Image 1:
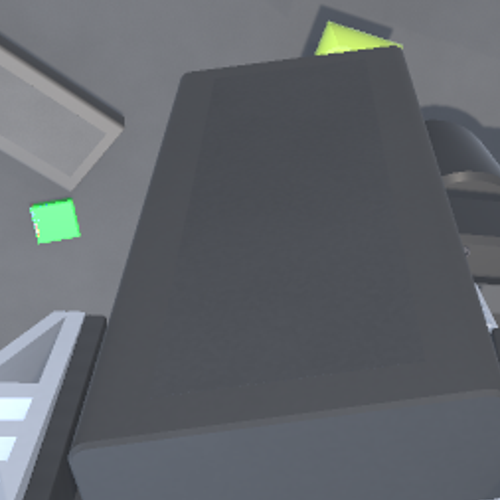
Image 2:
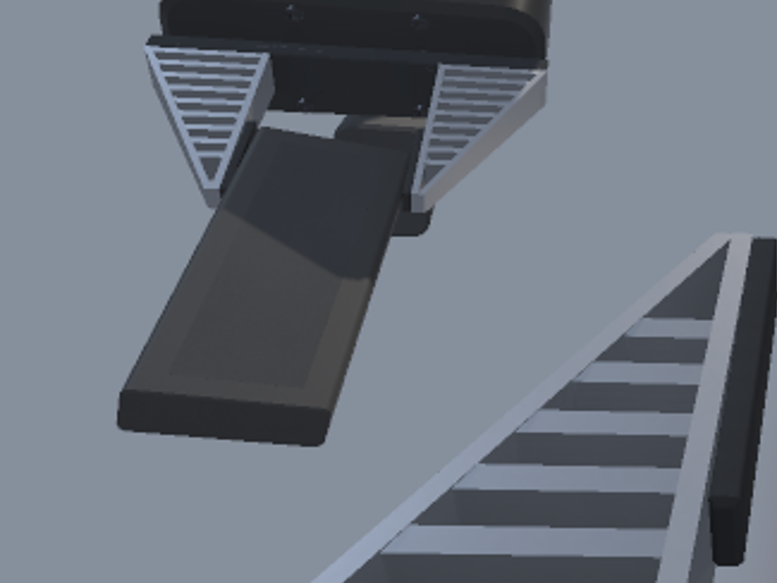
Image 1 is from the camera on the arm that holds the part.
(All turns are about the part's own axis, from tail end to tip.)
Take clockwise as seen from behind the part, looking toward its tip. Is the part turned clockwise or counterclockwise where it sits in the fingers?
counterclockwise

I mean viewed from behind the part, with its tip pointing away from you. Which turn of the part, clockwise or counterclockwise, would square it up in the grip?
clockwise

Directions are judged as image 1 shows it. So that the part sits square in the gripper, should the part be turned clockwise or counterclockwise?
clockwise

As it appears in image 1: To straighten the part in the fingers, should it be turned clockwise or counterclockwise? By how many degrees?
clockwise, 10.1°
